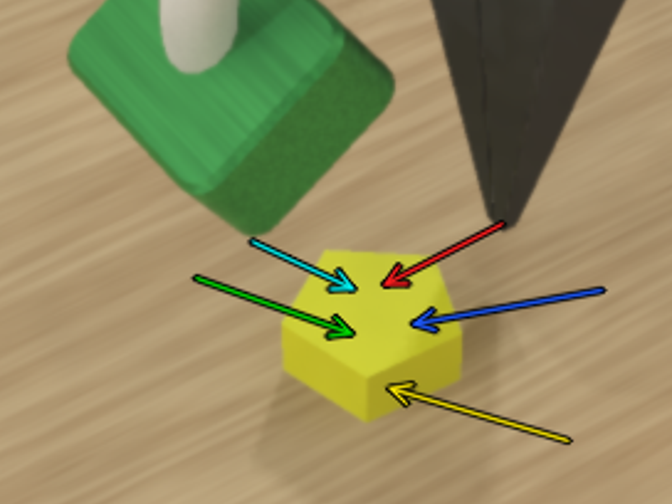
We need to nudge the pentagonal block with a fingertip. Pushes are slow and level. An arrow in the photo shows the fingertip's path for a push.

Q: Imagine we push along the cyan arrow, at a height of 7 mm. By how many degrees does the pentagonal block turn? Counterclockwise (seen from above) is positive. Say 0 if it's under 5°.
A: -16

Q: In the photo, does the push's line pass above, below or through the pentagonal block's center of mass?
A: Above it

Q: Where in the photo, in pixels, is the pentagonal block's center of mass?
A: (374, 330)

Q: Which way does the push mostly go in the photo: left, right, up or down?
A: right
